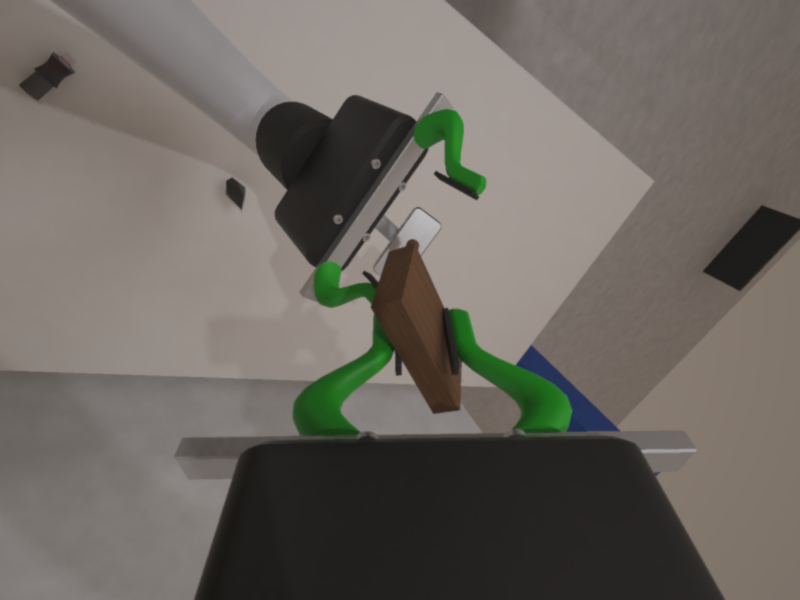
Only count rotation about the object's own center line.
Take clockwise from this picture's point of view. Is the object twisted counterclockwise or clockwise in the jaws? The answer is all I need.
counterclockwise
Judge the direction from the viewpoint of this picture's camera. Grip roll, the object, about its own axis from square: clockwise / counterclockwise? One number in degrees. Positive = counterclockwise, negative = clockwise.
24.8
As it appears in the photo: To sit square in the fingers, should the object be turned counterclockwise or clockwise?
clockwise
